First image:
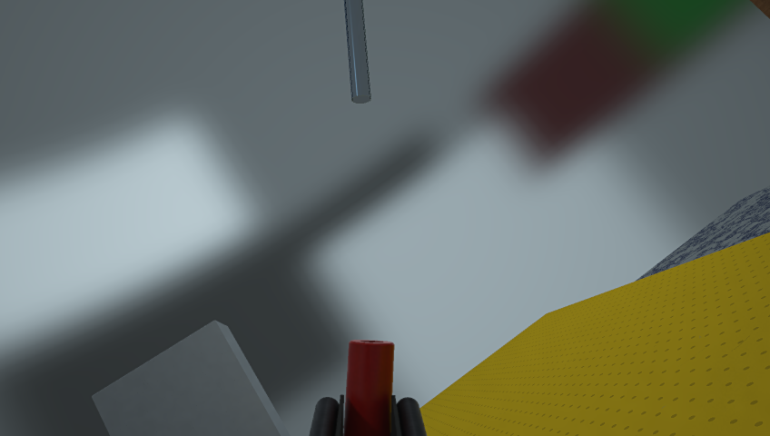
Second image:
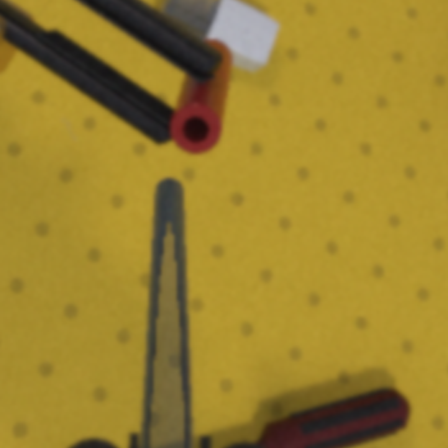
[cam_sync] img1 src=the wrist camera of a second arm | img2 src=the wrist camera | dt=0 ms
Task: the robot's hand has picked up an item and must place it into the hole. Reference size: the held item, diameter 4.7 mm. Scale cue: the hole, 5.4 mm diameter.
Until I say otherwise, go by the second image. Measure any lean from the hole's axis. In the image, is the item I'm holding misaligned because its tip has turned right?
No
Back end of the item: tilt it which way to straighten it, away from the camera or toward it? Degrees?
Away from the camera, 7°
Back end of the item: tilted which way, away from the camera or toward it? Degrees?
Toward the camera, 7°
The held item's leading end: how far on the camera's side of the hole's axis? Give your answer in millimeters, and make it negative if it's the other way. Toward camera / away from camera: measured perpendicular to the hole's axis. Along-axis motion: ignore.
6.5
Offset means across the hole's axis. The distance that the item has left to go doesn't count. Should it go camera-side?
No.
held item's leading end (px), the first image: (361, 99)
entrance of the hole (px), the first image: (371, 341)
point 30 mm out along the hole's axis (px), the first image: (378, 211)
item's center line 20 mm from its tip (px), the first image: (355, 23)
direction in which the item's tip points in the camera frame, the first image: [0.08, 0.98, -0.19]
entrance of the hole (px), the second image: (195, 129)
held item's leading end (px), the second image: (169, 192)
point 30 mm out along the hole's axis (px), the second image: (184, 179)
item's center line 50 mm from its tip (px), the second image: (168, 290)
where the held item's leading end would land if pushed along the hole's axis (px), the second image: (193, 96)
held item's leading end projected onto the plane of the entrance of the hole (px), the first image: (346, 341)
